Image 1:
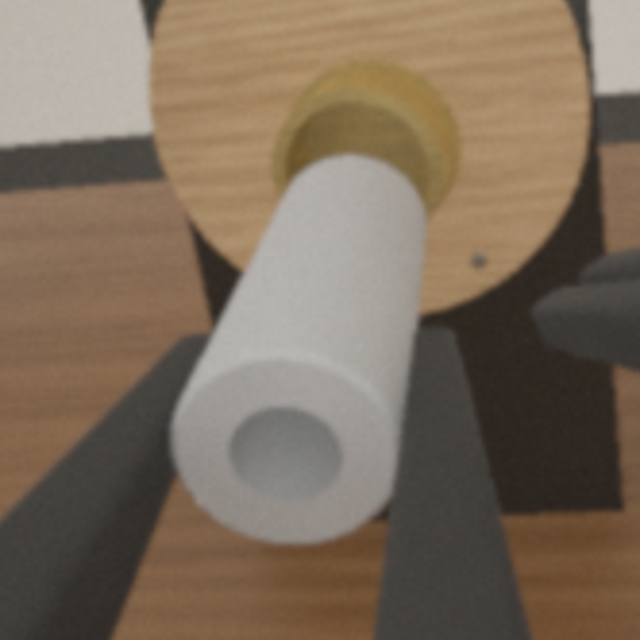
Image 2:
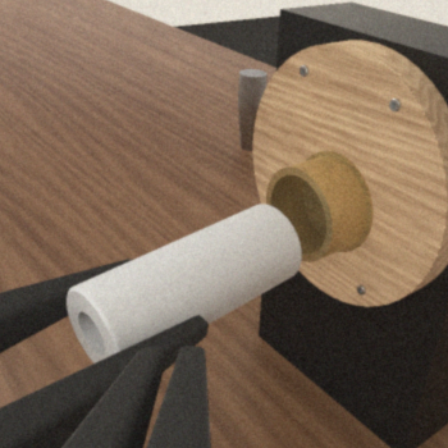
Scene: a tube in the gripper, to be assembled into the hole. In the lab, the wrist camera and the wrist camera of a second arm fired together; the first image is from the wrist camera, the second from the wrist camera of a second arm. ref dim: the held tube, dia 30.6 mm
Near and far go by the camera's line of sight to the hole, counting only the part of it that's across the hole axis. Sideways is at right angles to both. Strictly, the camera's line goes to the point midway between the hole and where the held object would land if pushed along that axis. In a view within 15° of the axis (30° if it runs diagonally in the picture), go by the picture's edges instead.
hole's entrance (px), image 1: (357, 173)
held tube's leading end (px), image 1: (353, 225)
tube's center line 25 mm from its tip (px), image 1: (337, 278)
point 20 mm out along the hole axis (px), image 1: (337, 204)
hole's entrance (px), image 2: (297, 215)
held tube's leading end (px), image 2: (272, 242)
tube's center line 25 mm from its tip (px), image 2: (222, 267)
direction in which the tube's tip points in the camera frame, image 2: [0.71, -0.39, 0.58]
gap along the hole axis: 0.0125 m
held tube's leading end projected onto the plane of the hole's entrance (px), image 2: (296, 232)
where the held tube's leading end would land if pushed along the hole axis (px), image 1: (364, 205)
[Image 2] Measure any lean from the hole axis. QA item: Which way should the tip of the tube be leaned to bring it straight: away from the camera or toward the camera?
The tip should be leaned 2° toward the camera.
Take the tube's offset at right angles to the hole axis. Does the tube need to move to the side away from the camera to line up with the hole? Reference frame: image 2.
No
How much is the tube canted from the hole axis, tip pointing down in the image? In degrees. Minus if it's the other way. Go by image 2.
-5
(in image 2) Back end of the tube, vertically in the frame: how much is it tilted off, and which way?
5°, down
